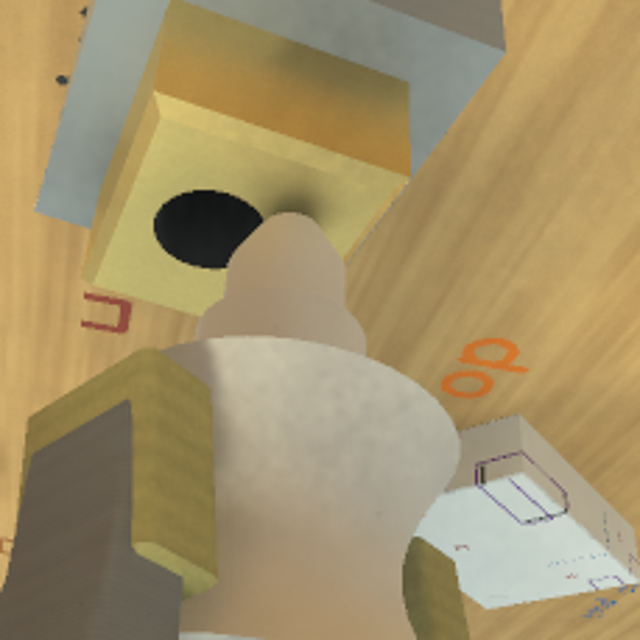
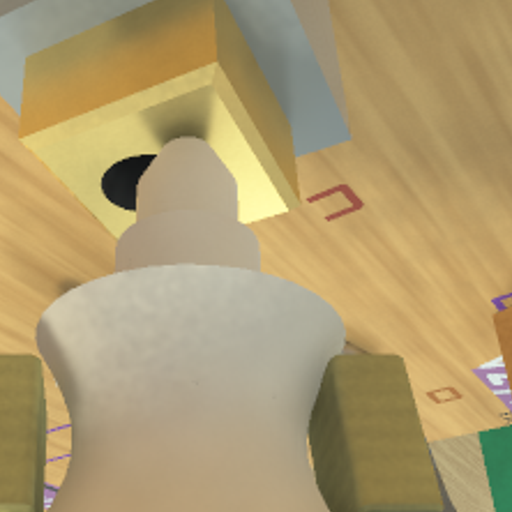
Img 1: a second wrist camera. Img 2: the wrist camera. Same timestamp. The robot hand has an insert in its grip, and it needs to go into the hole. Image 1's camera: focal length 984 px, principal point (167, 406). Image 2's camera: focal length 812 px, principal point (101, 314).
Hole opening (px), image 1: (209, 231)
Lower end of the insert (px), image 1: (290, 235)
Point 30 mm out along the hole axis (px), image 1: (185, 420)
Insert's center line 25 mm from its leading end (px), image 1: (275, 390)
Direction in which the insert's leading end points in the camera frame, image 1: [0.14, -0.82, 0.55]
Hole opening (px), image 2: (146, 184)
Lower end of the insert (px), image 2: (186, 154)
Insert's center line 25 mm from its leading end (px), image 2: (187, 293)
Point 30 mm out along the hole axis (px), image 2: (148, 346)
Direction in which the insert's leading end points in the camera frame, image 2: [0.05, -0.87, 0.49]
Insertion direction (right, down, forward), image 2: [0.02, -0.87, 0.49]
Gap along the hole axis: 1 mm
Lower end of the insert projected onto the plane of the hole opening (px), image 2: (186, 148)
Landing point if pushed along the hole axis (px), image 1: (290, 227)

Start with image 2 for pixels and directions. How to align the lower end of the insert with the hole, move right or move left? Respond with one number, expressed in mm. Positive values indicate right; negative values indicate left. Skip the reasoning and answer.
-6

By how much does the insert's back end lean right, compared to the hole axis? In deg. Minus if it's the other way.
-1.8

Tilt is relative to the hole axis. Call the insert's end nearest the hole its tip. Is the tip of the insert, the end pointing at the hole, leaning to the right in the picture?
Yes

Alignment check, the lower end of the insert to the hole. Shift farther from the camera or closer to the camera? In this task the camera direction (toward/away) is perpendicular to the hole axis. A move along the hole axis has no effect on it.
Farther

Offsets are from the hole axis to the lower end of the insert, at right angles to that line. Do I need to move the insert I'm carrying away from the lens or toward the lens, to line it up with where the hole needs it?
I need to move it away from the lens.

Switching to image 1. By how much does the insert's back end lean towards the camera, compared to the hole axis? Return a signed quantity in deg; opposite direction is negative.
1.3
